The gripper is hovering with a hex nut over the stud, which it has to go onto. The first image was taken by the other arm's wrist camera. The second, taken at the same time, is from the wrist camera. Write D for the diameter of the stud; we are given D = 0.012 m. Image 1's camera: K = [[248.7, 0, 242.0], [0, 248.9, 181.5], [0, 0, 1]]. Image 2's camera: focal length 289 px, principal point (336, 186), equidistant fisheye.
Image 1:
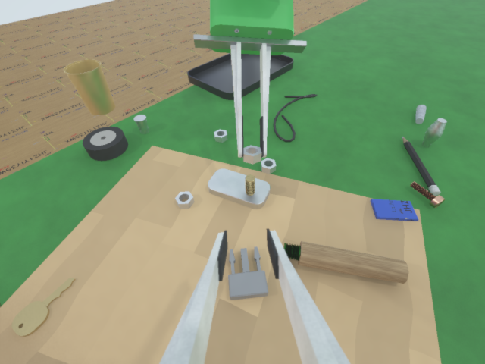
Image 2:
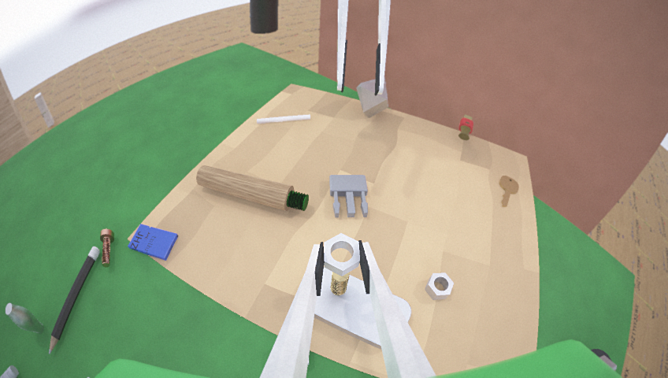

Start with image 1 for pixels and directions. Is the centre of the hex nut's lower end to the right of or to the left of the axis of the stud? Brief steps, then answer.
Lower end at (251, 158), stud at (250, 177)
Gap along the axis ≈ 26.8 mm
Pushed straight on, it lands at (251, 175)
Its miss has a component of 1.4 px right
Scale that way ≈ 0.86 px/mm
Offset = 1.4 / 0.86 = 1.6 mm
=> Right

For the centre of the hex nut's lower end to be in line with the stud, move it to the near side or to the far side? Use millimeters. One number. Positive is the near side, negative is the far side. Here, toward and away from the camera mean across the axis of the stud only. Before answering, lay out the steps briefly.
Image 1: lower end at (251, 158), stud at (250, 177)
Image 2: lower end at (340, 258), stud at (340, 273)
Let g be the gap along the axis, d the offset away from image 1's camera, and s the offset to the right in image 1
s ≈ 1.6 mm
In image 1 it looks 21.2 mm out along the axis: 0.69 g + 0.73 d = 21.2
In image 2 it looks 8.6 mm out along the axis: 0.45 g - 0.89 d - 0.06 s = 8.6
Solving: g = 26.8 mm, d = 3.8 mm
=> 3.8

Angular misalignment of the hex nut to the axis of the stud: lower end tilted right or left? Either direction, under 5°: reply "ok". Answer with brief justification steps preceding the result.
Lower end at (251, 158)
10 mm back along its center line: (252, 150)
If it were straight, that would be at (251, 151)
The difference has a component of 0.1 px right
At about 0.94 px/mm, that's 0.1 / 0.94 = 0.1 mm
Its back end leans asin(0.1 / 10) = 1° that way, so its lower end points left
=> ok

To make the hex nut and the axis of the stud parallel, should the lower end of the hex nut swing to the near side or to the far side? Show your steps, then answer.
If it were straight, the hex nut would be seen about 48° from end-on
It's seen about 56° from end-on
Its back end leans 56 - 48 = 8° to the far side, so its lower end points to the near side
=> Far side

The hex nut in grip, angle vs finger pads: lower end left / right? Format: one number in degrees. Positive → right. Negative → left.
4

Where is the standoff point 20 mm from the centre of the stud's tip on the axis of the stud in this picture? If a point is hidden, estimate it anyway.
(250, 165)

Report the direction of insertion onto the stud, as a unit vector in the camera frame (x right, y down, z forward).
[0.02, 0.68, 0.74]

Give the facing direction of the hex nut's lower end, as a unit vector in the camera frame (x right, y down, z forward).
[0.00, 0.77, 0.63]

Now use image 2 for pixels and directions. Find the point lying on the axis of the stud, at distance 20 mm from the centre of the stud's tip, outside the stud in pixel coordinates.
(343, 258)

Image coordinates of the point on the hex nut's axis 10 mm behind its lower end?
(341, 251)

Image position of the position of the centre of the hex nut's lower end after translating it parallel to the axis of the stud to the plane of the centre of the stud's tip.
(337, 278)
